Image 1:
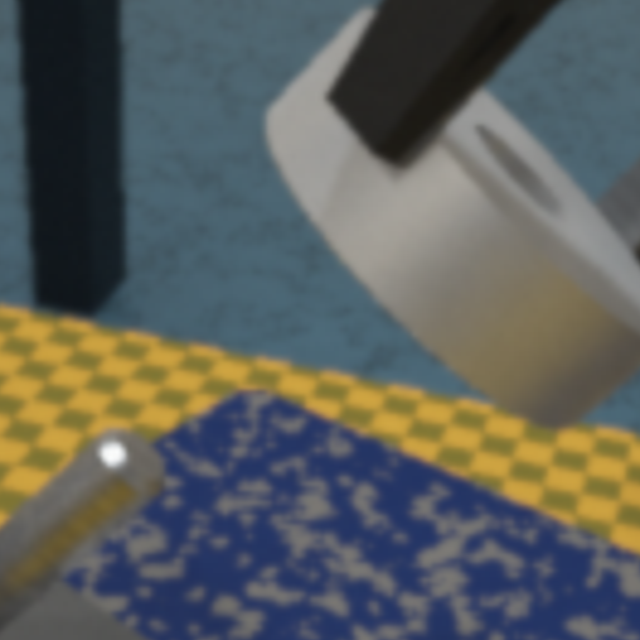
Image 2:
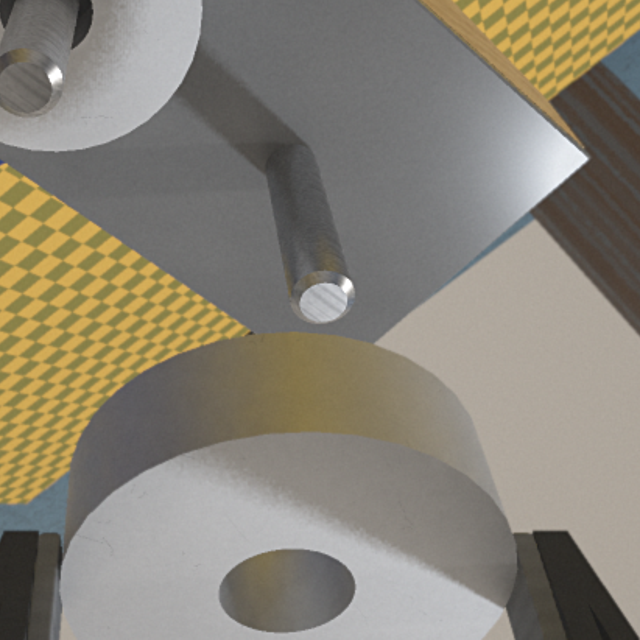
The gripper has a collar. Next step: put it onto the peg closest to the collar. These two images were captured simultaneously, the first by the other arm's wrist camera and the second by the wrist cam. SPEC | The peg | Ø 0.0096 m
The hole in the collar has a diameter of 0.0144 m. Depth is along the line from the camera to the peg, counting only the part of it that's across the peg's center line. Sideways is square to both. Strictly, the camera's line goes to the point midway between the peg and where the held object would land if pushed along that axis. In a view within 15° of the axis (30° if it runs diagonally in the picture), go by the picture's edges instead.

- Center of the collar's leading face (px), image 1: x=428, y=266
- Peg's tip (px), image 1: x=141, y=454
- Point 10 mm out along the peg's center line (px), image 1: x=201, y=401
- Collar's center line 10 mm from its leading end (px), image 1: x=493, y=203
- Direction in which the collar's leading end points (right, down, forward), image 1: [-0.69, 0.62, 0.37]
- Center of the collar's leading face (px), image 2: x=273, y=486
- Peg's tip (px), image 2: x=323, y=302
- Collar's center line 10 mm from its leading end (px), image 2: x=282, y=558
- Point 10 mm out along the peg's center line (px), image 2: x=333, y=344
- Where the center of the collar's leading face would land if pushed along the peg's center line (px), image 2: x=249, y=304
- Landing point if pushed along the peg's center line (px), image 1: x=200, y=462
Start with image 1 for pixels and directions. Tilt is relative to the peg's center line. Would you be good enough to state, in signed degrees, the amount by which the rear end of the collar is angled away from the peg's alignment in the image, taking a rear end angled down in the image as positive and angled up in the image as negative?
-3.2°
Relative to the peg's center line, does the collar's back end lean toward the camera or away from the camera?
Away
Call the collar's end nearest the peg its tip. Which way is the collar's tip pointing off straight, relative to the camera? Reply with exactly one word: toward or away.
toward
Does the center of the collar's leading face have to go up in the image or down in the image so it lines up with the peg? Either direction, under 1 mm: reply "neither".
Up
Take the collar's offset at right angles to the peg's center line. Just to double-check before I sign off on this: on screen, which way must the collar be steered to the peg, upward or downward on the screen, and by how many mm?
Upward, 5.1 mm
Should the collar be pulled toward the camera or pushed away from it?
pulled
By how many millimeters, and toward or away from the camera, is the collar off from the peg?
9.5 mm away from the camera.
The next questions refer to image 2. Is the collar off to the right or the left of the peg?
It's off to the left.
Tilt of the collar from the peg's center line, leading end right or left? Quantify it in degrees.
Right, 0.5 degrees
